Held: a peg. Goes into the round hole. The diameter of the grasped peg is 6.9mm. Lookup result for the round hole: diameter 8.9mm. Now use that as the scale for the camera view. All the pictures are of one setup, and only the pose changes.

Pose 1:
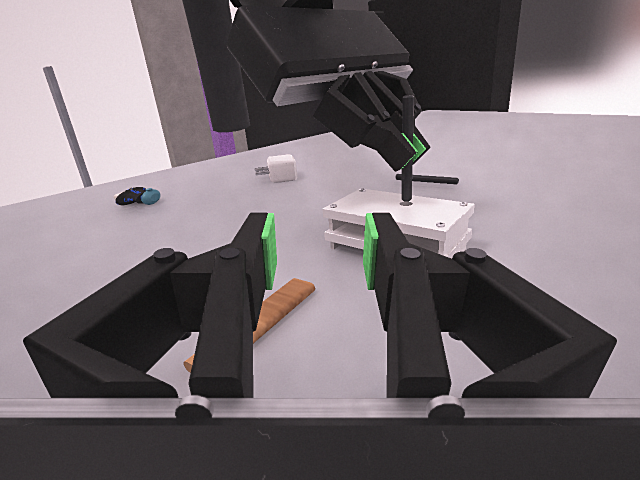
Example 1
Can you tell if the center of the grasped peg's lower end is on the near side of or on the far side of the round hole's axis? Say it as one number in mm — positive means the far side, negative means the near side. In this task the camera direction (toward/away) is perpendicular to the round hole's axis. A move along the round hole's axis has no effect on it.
-0.2
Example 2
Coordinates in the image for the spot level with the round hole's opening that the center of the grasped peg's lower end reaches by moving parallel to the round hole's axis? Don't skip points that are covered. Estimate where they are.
(406, 203)
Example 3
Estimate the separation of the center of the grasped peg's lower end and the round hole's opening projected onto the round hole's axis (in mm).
2.3

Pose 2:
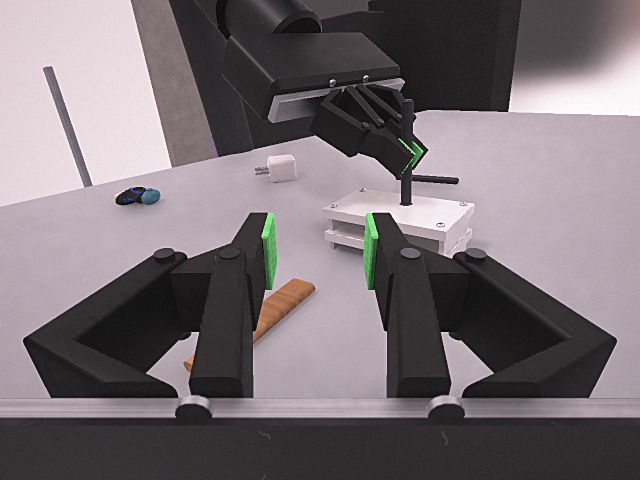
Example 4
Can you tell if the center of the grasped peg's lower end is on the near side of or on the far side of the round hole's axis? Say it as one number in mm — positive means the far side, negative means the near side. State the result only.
0.0
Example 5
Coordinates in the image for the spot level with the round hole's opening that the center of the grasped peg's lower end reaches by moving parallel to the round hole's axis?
(406, 203)
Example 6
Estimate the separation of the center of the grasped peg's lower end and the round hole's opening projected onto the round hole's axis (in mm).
0.1
